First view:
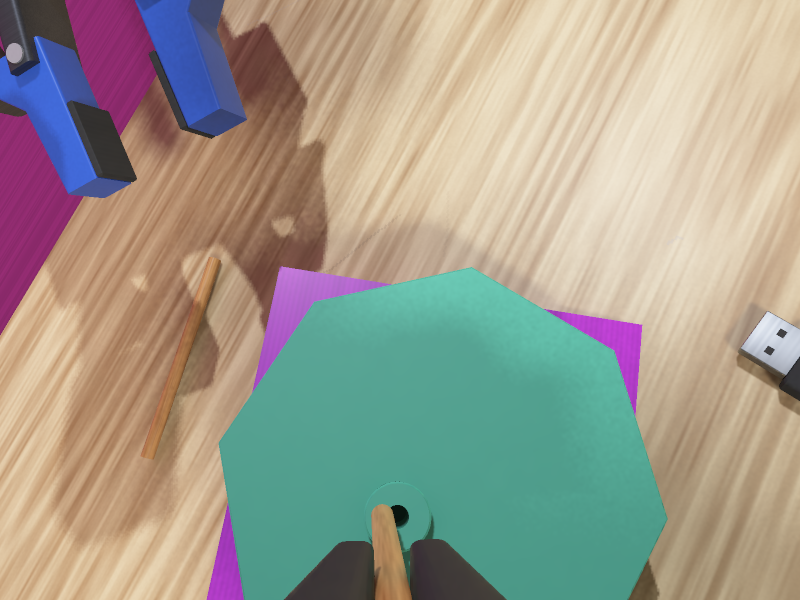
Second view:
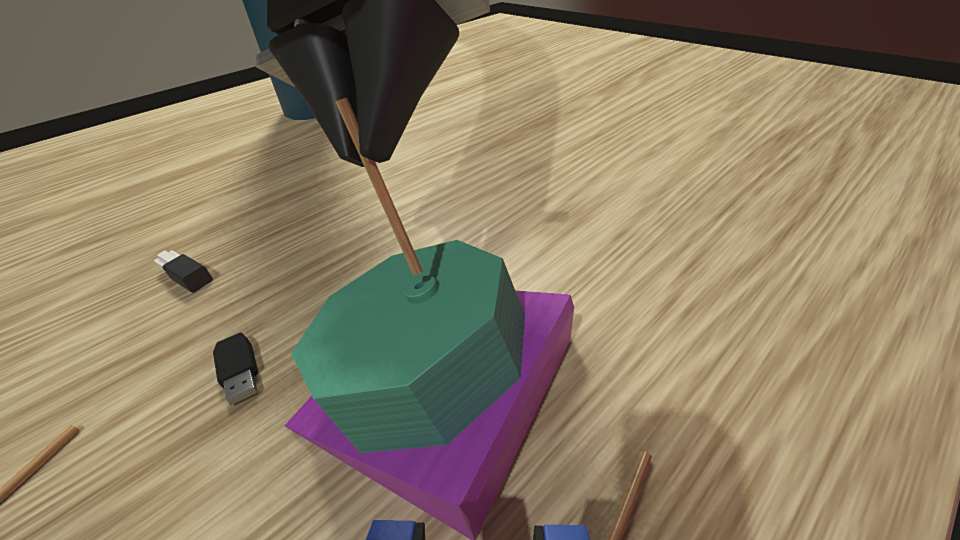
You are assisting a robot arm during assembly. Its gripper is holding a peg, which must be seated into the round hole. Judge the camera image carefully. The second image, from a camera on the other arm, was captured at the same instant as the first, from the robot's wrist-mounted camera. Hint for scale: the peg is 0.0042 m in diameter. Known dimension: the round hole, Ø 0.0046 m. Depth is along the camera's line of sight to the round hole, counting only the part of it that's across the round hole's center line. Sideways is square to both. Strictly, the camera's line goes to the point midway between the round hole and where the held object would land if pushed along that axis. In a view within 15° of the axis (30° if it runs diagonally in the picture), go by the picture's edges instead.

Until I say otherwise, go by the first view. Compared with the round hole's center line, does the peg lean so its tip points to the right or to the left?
Left
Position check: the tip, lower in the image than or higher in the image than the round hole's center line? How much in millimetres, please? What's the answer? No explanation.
0.5 mm higher
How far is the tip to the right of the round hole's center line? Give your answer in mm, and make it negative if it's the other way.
-2.9
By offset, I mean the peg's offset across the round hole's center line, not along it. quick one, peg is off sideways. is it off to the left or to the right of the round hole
to the left
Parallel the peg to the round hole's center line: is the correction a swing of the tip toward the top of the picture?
No
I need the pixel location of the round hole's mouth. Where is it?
(397, 516)
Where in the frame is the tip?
(382, 515)
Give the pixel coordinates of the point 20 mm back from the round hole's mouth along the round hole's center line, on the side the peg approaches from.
(398, 521)
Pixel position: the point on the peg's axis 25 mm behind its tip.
(386, 544)
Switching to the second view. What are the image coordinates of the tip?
(417, 272)
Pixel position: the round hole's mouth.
(419, 285)
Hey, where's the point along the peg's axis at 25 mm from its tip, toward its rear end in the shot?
(392, 214)
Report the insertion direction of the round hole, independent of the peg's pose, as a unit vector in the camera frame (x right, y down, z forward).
[0.33, 0.80, 0.51]
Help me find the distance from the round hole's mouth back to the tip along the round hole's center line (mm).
6.8
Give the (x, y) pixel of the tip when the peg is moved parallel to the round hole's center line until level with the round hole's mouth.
(424, 285)
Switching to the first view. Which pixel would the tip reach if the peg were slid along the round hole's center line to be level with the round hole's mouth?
(382, 514)
